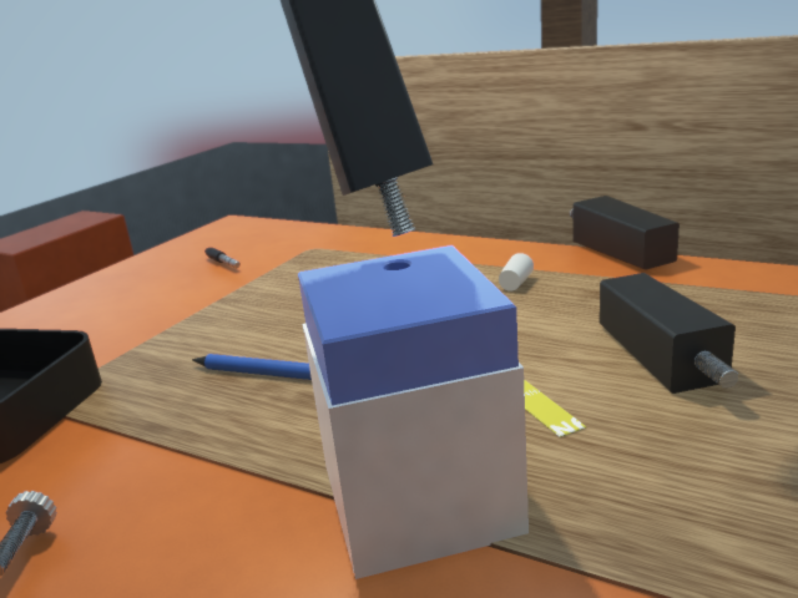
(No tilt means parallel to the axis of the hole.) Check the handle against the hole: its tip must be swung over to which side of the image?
Left

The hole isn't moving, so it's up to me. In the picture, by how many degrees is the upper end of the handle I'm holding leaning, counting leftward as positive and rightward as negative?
13°

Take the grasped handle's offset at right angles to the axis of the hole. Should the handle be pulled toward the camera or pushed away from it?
pulled

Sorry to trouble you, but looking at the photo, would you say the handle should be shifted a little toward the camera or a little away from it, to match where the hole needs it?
toward

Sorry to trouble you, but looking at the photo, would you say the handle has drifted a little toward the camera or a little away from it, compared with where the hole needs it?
away

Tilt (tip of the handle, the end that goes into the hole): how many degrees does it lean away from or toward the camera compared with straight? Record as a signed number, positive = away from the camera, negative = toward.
-13°

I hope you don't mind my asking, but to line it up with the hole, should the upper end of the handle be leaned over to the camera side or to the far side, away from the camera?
Camera side

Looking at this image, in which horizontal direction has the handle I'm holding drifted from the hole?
To the right.

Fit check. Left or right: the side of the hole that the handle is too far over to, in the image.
Right
